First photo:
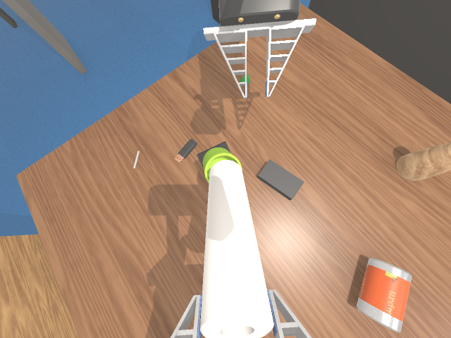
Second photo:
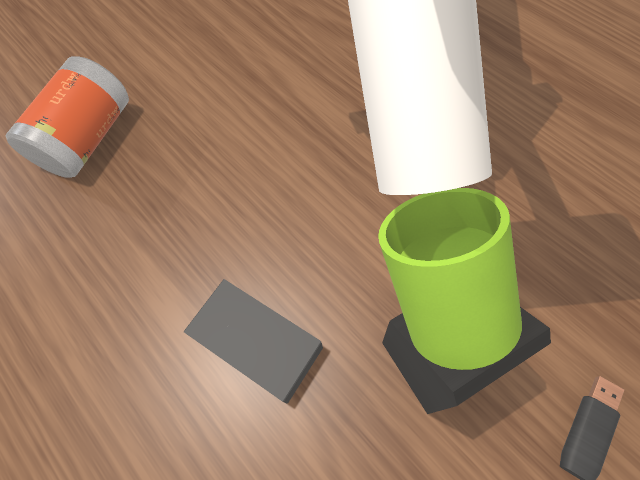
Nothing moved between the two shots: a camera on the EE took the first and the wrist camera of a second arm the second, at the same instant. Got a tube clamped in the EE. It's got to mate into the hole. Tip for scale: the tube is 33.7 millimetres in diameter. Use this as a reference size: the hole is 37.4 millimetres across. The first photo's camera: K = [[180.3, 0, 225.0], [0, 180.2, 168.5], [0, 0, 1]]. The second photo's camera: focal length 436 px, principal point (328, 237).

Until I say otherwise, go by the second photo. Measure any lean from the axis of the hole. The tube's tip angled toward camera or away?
toward

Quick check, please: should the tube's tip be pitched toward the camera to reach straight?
No

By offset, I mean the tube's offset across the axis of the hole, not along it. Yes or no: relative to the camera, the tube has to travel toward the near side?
No

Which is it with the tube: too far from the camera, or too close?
Too close to the camera, 2.3 mm.

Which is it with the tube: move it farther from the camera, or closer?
Move it farther from the camera, 2.3 mm.

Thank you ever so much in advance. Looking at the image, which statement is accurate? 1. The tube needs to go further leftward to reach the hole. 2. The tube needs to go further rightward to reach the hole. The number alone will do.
1

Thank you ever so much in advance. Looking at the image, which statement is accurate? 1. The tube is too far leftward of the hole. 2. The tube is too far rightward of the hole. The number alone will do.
2

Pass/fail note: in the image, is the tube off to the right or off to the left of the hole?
Off to the right

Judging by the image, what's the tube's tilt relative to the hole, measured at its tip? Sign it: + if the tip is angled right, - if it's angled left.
-4.9°
